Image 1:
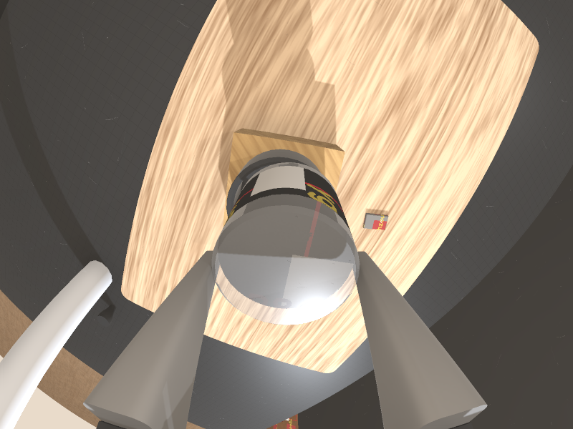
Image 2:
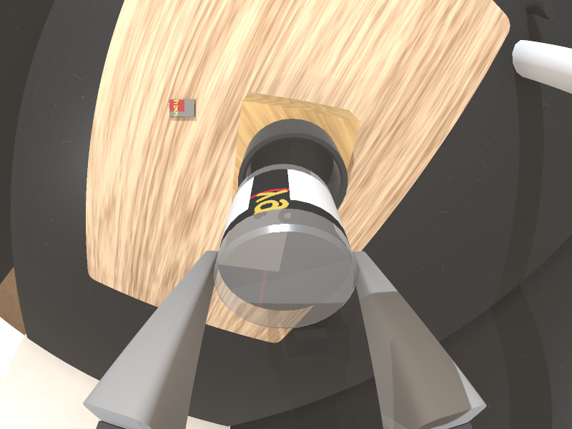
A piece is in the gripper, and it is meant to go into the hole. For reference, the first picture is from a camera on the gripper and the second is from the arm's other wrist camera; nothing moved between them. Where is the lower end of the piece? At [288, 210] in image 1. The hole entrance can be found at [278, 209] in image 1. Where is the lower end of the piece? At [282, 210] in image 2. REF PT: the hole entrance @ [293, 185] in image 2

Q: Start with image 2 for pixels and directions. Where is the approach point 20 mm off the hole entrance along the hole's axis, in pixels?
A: [294, 200]
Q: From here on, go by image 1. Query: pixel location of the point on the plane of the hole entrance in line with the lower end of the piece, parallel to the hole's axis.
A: [288, 200]
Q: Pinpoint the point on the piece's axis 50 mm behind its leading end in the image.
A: [286, 253]
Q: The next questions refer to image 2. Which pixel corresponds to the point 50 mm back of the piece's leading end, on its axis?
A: [284, 261]
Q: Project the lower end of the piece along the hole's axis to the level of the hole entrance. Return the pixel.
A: [283, 194]
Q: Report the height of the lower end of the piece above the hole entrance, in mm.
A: 19.8 mm
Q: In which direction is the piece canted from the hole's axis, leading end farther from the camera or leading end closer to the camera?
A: Farther
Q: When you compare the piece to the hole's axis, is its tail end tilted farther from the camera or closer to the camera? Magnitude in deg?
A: Closer, 3°
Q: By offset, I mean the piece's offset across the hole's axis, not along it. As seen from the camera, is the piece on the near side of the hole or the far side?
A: far
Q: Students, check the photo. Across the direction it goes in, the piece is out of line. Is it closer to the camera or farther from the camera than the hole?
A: Farther
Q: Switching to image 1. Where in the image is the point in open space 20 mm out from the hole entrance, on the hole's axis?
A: [277, 221]
